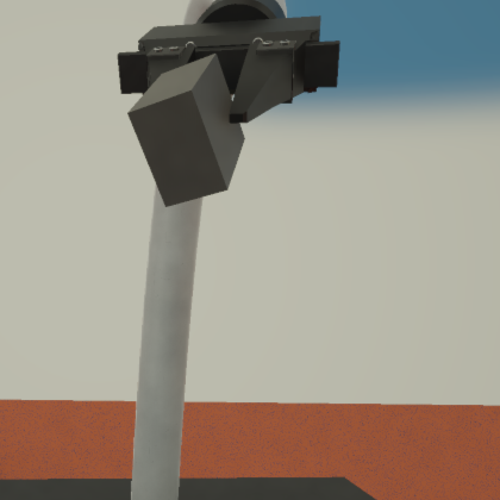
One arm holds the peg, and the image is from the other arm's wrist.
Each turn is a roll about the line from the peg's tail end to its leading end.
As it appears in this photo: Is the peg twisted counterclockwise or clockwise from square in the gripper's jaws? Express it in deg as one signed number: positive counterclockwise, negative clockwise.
18
